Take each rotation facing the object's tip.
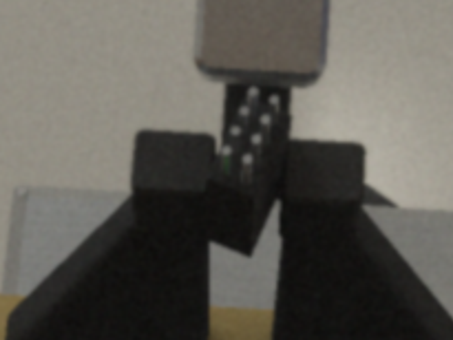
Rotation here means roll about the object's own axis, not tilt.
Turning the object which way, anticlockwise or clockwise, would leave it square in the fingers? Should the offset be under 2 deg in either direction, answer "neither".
Anticlockwise
